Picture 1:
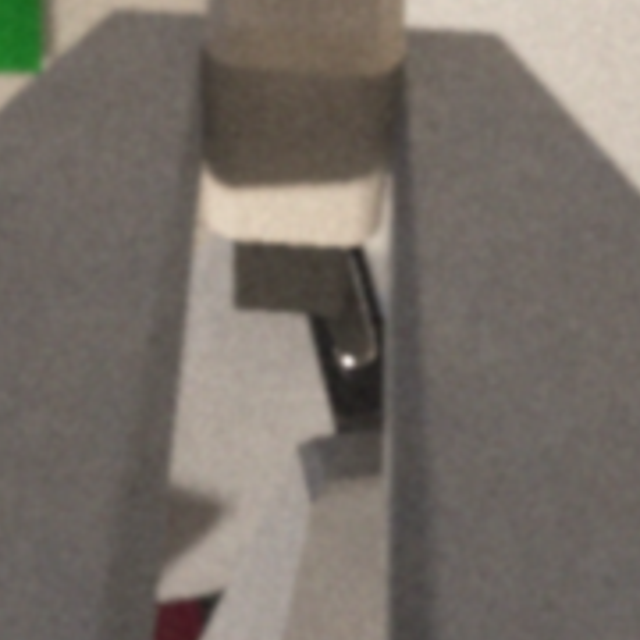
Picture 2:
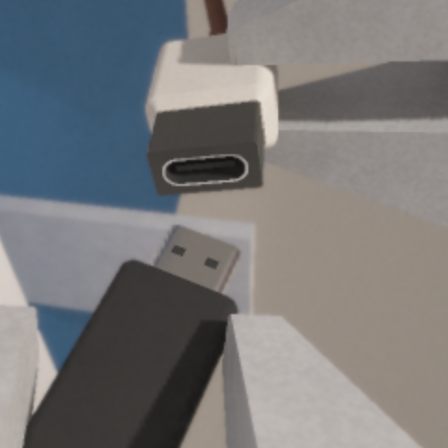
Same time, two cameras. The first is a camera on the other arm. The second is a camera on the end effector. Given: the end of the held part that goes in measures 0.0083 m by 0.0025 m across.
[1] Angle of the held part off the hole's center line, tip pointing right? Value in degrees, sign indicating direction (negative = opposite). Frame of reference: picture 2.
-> +16

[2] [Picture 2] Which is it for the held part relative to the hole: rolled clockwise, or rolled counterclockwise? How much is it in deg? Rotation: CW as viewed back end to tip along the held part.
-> 17 degrees clockwise

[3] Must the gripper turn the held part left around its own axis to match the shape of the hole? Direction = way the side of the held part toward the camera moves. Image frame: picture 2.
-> yes

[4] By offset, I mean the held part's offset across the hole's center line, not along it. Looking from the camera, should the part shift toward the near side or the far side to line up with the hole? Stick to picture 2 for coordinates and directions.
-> Near side

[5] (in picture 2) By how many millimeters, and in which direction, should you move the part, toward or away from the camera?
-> 3 mm toward the camera

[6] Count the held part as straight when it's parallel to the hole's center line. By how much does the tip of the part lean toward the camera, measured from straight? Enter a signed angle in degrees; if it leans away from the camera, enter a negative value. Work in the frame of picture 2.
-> 10°
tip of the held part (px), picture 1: (344, 299)
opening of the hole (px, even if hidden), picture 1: (292, 223)
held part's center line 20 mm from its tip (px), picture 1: (352, 362)
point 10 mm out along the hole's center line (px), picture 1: (287, 312)
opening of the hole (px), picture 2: (204, 170)
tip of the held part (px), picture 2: (205, 240)
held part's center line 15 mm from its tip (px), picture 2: (147, 354)
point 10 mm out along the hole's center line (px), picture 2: (196, 230)
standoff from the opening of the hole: 8 mm
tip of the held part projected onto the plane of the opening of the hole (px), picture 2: (211, 194)
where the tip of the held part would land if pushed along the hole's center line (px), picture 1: (352, 229)
